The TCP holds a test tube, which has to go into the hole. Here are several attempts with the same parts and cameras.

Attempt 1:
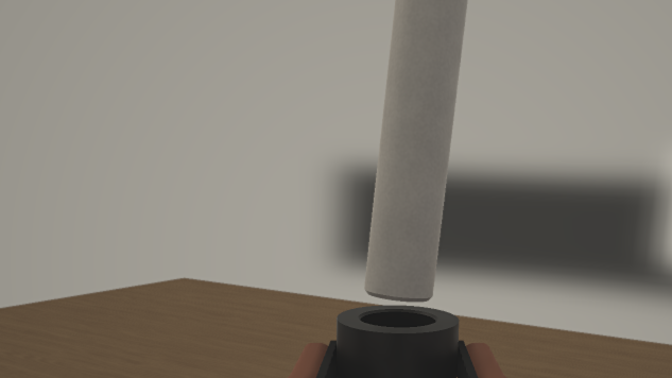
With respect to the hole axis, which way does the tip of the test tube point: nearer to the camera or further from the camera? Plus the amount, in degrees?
nearer, 2°
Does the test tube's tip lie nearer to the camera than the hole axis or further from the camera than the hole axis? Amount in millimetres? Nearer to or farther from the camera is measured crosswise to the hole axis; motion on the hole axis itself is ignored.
nearer, 3.7 mm
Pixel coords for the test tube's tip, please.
(398, 296)
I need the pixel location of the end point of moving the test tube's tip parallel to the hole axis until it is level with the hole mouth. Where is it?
(397, 321)

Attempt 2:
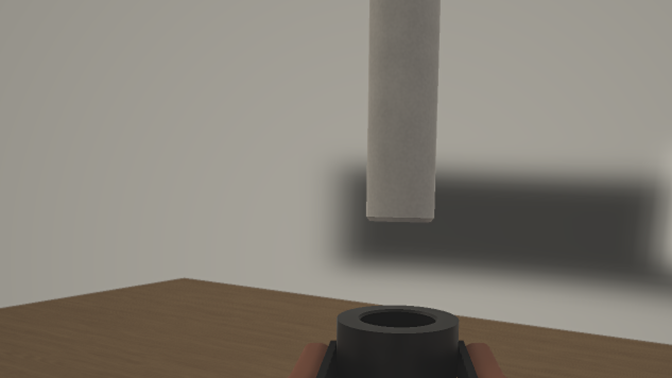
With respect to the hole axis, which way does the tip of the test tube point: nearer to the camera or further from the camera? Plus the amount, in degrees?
0°
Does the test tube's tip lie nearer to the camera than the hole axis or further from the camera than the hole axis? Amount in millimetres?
0.0 mm
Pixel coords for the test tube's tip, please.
(400, 221)
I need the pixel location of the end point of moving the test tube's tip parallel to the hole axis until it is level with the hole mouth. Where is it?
(397, 317)

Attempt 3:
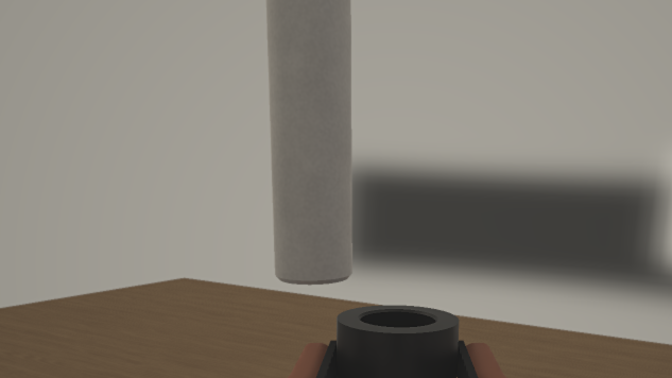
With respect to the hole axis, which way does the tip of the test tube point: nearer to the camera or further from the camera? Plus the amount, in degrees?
further, 3°
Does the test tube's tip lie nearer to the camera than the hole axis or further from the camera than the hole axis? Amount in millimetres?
nearer, 11.8 mm
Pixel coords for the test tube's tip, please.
(314, 277)
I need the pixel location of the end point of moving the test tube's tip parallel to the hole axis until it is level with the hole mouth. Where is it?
(314, 329)

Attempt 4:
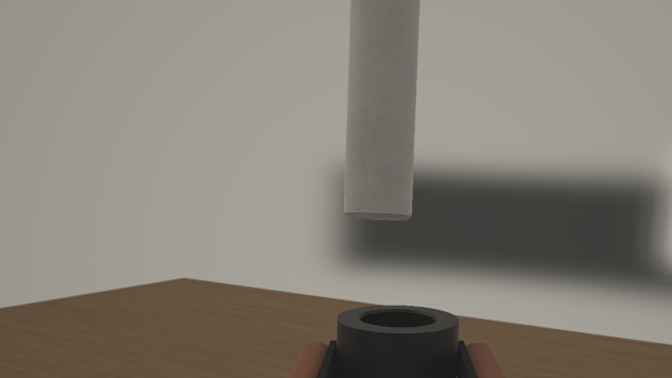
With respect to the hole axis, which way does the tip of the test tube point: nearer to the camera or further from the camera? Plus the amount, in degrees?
nearer, 3°
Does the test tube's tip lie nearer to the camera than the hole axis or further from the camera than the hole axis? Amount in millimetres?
further, 0.2 mm
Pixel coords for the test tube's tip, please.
(377, 218)
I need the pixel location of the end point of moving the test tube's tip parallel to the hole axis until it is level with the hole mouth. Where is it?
(375, 316)

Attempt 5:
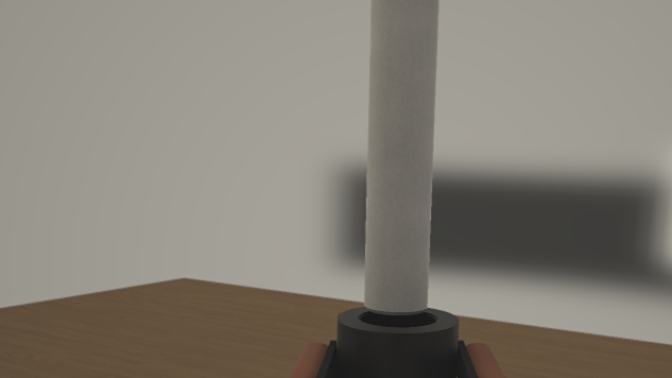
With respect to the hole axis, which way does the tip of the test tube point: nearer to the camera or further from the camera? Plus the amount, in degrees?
0°
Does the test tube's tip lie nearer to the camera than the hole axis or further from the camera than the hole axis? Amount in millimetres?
further, 5.5 mm
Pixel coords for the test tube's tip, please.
(395, 309)
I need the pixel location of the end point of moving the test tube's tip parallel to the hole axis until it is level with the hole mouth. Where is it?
(395, 312)
